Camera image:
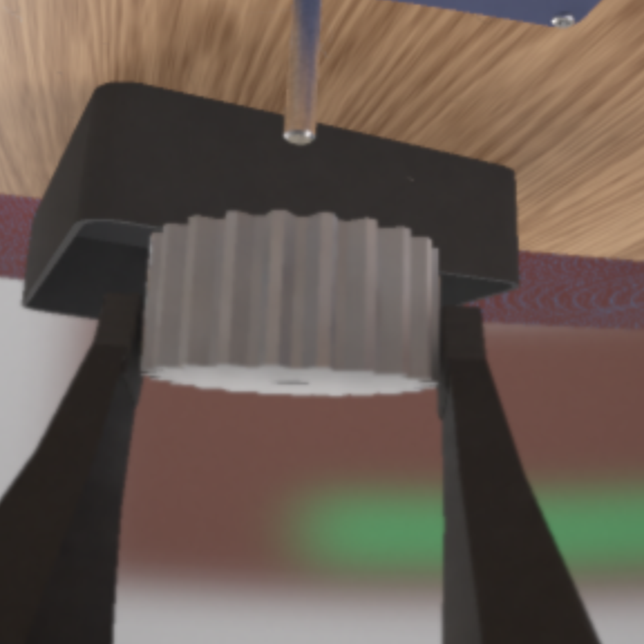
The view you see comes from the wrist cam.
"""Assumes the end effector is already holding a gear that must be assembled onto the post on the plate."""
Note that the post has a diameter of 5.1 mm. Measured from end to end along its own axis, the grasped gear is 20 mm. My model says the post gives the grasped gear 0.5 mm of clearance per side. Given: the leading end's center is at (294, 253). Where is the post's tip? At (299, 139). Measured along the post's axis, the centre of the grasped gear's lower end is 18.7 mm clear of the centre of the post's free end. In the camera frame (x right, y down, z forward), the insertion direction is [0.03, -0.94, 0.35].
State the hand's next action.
It's lined up and straight, so guide it straight on.
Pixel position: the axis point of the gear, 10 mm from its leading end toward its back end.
(291, 317)
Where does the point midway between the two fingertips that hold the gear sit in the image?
(291, 319)
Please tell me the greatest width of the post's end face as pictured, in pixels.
24
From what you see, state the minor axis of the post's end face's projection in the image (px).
9
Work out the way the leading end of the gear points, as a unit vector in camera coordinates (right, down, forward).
[0.03, -0.94, 0.35]
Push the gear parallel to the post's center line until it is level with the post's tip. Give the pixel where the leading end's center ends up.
(299, 139)
